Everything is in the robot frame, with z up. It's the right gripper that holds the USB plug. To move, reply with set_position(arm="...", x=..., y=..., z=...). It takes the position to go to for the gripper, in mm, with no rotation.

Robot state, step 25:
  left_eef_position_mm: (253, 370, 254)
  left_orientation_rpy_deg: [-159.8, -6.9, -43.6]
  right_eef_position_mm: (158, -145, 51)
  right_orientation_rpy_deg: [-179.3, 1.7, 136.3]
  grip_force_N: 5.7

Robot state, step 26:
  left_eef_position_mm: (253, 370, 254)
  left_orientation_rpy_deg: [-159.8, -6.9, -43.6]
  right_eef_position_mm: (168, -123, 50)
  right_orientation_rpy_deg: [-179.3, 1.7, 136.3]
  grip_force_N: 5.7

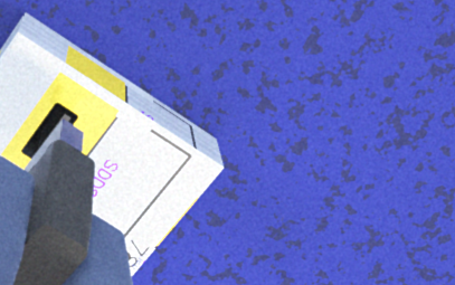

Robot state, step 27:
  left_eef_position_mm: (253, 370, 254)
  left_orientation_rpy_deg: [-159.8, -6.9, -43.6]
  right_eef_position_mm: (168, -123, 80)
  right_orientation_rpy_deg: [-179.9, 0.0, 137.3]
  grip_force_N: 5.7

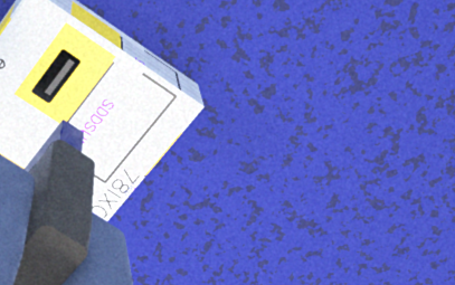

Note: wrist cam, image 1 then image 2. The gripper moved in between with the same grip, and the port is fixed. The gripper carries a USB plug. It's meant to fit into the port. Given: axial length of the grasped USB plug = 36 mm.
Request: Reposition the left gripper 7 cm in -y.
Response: set_position(arm="left", x=253, y=300, z=254)
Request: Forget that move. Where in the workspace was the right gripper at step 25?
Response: (158, -145, 51)
